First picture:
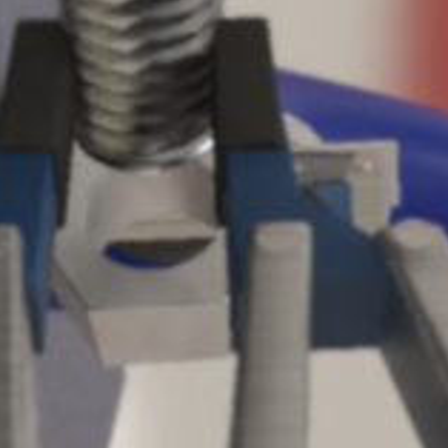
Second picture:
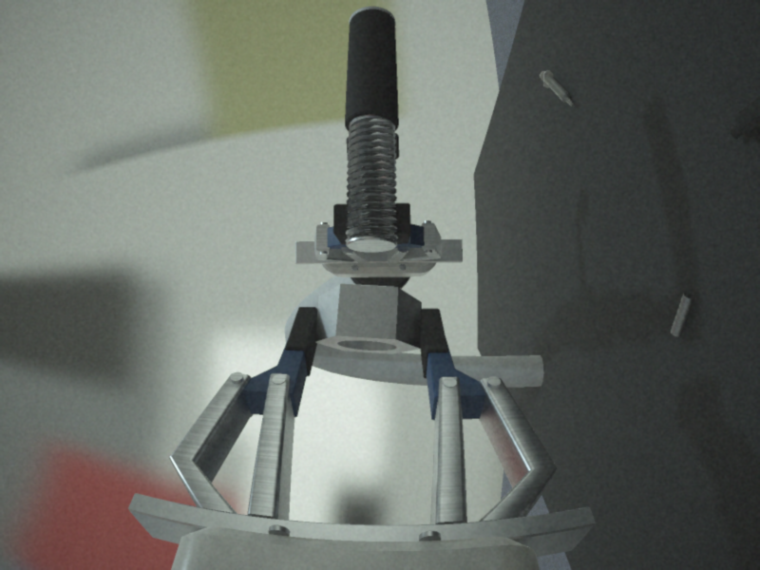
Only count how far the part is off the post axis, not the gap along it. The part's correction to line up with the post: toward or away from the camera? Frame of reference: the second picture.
Away

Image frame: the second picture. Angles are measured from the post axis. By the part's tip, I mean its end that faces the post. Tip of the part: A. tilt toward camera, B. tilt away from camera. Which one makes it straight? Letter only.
A

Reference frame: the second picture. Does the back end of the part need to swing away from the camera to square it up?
Yes

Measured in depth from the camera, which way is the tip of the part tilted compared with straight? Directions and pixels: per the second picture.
Away from the camera

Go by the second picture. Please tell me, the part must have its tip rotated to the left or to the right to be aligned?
To the left.

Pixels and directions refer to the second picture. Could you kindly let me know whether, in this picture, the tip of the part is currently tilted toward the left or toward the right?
The tip is tilted toward the right.

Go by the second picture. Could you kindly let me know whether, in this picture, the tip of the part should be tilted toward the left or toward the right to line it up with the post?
The tip should be tilted toward the left.

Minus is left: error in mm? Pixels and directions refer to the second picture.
-0.7 mm

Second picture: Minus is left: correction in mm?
0.7 mm

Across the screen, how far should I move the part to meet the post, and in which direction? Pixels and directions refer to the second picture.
0.7 mm to the right
